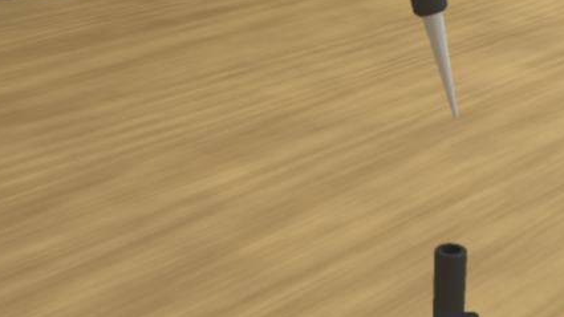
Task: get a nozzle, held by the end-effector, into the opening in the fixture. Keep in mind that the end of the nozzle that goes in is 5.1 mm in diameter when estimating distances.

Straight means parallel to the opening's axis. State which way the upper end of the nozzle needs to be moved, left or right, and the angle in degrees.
Right, 15 degrees
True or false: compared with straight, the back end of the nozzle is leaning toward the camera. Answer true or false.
false
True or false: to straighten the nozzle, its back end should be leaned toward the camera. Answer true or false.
true
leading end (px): (455, 117)
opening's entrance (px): (450, 249)
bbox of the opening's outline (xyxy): [440, 244, 461, 254]
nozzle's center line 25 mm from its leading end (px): (432, 14)
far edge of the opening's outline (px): (451, 244)
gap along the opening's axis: 36 mm
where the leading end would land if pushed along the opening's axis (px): (450, 249)
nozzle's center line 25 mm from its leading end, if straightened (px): (459, 13)
